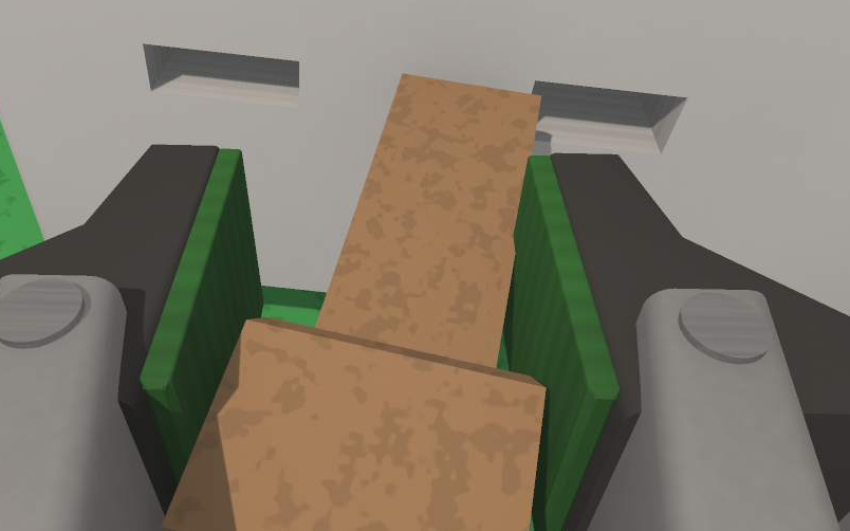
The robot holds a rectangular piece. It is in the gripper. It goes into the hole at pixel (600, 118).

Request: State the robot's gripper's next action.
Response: Swing the rectangular piece's back end 13.3° right and 7.4° closer to the camera, pivoting on its tip. Turn it 4.3° clockwise, as seen from its back end. Move the rectangular piece 13.3 mm right and 7.1 mm farther from the camera. Then push it straight in.

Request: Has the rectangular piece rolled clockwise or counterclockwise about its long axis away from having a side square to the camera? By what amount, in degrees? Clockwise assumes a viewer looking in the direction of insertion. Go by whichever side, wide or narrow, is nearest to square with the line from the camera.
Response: 5.3° counterclockwise
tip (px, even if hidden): [469, 100]
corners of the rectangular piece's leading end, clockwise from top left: [409, 75], [534, 95], [528, 124], [409, 105]
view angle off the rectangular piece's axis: 43.9°
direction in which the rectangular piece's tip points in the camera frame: [0.25, -0.79, 0.56]
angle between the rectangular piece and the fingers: 19.3°
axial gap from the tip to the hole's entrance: 1.8 mm
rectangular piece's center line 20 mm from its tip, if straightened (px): [476, 229]
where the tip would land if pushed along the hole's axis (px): [469, 91]
